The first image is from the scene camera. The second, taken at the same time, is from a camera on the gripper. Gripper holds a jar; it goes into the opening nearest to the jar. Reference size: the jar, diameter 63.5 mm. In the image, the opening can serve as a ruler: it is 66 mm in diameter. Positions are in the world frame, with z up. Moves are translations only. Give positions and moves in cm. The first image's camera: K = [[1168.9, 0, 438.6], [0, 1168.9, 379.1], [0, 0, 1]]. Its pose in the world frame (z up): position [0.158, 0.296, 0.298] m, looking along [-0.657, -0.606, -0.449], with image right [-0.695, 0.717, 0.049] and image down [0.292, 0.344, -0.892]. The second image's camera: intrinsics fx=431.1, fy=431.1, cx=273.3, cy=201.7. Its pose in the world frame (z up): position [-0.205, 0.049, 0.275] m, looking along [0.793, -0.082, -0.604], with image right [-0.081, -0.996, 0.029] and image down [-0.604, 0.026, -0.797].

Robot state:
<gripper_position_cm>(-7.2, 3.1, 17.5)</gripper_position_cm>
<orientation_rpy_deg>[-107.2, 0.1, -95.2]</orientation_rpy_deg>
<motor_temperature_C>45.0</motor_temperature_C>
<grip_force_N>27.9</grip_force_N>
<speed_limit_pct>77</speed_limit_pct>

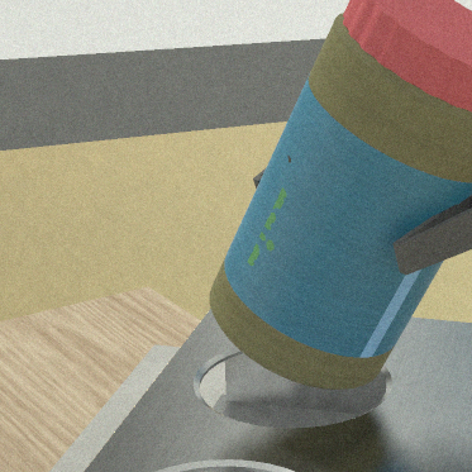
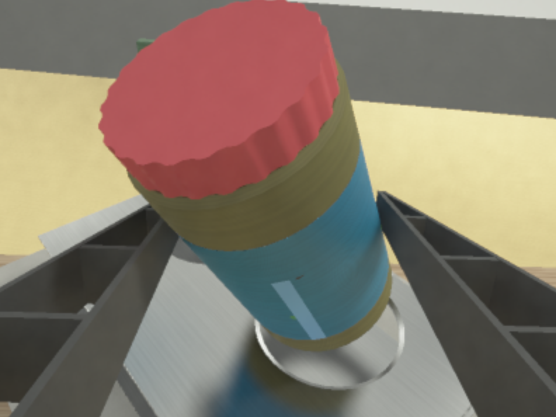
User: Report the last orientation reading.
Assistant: [-107.2, 0.1, -95.2]
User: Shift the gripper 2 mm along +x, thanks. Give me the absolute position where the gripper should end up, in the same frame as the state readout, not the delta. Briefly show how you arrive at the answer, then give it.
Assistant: Now at (-7.2, 3.1, 17.5)
Move by (0.2, 0.0, 0.0)
x: -7.2 + 0.2 = -7.0
y: 3.1 + 0.0 = 3.1
z: 17.5 + 0.0 = 17.5
Answer: (-7.0, 3.1, 17.5)
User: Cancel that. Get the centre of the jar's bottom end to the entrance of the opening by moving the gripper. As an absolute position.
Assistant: (-7.6, 2.5, 15.3)
